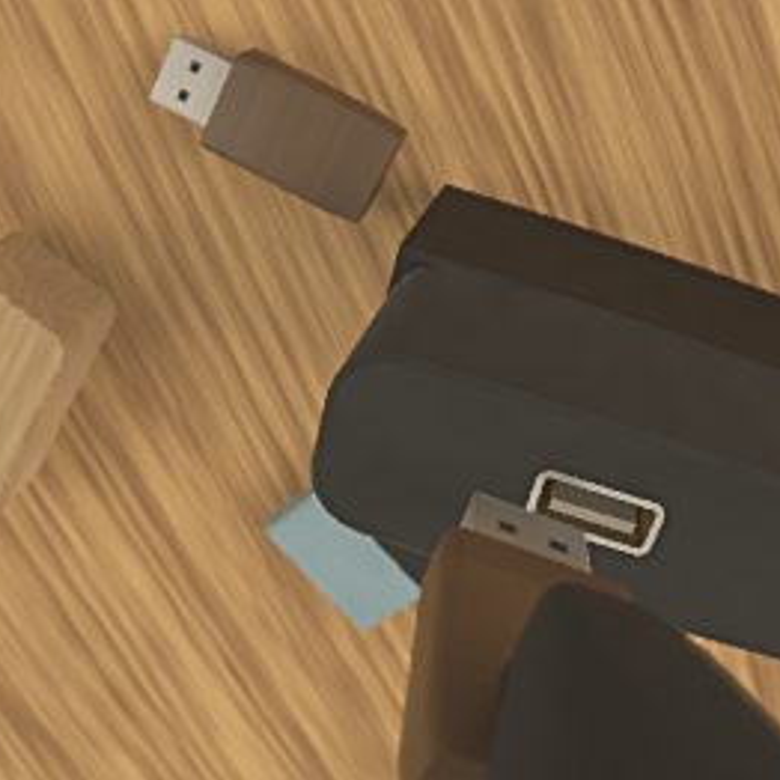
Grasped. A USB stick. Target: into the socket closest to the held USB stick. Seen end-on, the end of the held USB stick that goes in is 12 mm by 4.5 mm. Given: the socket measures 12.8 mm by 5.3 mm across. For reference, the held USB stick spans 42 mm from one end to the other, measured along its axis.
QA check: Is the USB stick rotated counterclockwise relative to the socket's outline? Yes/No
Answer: No
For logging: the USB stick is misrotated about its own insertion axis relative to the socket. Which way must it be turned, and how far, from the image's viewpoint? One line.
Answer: counterclockwise 6 degrees
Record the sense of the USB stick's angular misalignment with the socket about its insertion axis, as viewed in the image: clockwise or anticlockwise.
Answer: clockwise
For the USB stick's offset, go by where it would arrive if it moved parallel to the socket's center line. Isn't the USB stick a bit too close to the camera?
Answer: Yes
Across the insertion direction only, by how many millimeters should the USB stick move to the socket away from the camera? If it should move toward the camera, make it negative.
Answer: +2 mm
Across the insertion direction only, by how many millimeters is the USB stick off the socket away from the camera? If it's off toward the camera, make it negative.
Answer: -2 mm
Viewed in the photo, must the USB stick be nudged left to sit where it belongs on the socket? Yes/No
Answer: No
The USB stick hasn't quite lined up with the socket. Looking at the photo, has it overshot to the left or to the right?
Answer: It has overshot to the left.
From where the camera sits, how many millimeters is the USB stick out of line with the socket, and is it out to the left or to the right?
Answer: 7 mm, to the left
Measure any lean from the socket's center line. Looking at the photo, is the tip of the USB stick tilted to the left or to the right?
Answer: To the left.
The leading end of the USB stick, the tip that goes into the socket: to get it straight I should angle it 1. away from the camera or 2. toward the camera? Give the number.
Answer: 2
